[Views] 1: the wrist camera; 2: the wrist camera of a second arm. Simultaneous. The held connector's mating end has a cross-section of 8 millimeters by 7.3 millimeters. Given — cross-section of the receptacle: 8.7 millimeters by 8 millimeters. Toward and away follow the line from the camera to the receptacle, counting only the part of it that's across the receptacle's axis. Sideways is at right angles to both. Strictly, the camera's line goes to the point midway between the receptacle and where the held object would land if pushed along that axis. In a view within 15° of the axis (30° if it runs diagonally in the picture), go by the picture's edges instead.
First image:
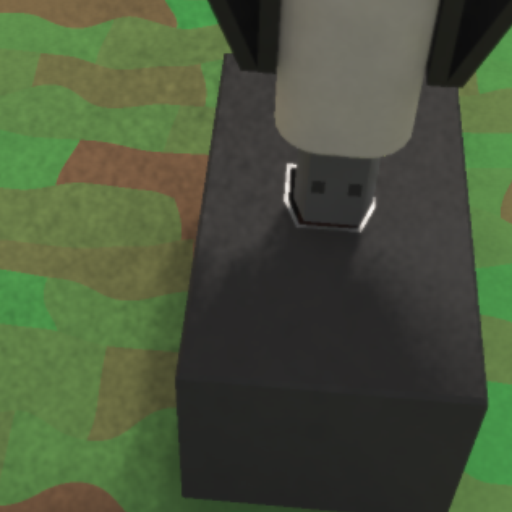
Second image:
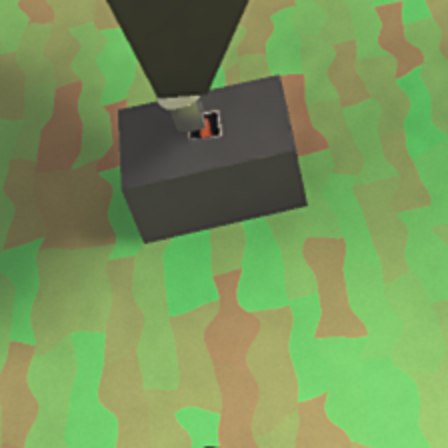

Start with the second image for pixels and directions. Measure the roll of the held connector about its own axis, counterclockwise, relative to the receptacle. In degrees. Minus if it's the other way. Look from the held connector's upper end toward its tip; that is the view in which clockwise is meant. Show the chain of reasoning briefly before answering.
Across its tip, its midline runs from [177, 123] to [204, 117]
Matched to the receptacle, that would run from [177, 124] to [204, 117]
So it's rolled about 1° clockwise
Final answer: -1
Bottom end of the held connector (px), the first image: [333, 196]
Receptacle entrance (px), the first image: [329, 197]
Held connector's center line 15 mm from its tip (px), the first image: [346, 93]
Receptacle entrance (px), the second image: [204, 126]
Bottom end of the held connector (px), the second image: [190, 120]
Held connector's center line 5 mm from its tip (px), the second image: [186, 108]
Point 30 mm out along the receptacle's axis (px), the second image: [180, 49]
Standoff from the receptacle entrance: 3.5 mm
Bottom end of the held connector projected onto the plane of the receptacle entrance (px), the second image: [193, 129]
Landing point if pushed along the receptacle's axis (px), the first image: [330, 218]
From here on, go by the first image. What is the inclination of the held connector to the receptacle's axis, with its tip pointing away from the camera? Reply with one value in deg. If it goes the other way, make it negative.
2
